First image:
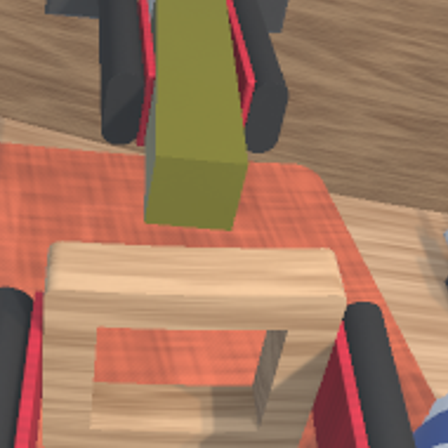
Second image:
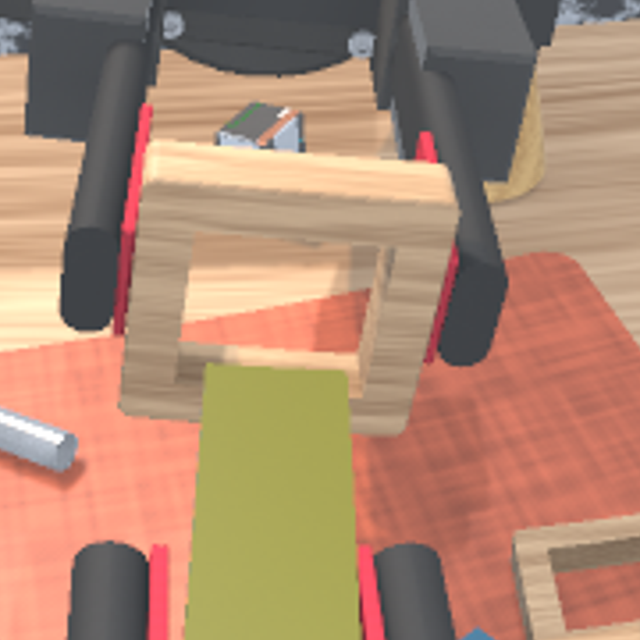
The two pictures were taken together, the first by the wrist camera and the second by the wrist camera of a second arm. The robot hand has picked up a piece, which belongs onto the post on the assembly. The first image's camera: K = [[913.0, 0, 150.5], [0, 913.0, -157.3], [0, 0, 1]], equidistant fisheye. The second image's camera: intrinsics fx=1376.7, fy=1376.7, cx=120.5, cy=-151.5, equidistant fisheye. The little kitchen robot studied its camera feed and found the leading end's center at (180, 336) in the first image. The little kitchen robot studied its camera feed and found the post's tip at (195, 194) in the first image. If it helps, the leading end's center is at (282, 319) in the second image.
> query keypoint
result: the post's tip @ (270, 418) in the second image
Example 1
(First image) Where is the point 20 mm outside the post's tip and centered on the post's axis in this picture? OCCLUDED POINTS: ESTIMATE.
(200, 293)

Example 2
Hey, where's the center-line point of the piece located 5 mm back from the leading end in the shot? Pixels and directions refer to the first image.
(182, 365)

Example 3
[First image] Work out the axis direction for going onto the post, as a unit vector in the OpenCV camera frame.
[0.01, -0.32, 0.95]

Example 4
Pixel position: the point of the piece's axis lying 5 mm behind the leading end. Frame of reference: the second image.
(280, 292)

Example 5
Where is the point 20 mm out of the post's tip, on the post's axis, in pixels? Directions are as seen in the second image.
(271, 294)

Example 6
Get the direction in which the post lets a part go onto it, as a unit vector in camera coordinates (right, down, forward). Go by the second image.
[-0.10, 0.33, -0.94]

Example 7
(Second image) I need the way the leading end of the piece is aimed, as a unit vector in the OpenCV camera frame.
[-0.07, 0.32, -0.94]

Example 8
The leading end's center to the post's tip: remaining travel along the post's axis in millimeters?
23 mm

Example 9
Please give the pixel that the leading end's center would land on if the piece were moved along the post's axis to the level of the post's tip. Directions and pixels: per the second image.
(282, 460)

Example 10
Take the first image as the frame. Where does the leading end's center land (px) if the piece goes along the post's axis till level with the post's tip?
(177, 221)

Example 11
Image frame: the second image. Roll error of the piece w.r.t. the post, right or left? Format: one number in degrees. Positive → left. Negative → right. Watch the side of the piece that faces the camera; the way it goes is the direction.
-3

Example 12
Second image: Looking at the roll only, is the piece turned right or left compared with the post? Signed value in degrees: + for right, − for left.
+3

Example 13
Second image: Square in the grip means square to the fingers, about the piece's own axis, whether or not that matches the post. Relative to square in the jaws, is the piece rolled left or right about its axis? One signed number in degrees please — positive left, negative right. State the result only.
0

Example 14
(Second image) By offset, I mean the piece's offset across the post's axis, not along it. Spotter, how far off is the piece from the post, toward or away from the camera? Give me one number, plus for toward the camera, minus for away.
-6 mm

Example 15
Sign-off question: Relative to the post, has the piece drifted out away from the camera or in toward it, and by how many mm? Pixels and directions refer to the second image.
Out away from the camera, 6 mm

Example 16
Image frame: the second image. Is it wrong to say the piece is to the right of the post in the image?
No

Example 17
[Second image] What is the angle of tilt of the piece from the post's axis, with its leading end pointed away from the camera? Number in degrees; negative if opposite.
0

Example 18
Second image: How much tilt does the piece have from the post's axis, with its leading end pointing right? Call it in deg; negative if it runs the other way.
+2
